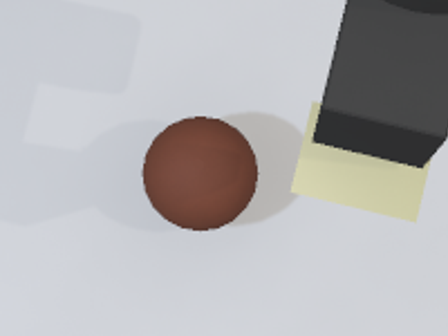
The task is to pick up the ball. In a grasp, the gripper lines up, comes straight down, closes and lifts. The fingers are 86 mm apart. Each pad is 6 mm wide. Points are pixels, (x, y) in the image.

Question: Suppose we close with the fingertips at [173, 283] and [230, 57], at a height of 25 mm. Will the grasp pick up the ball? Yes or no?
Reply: Yes
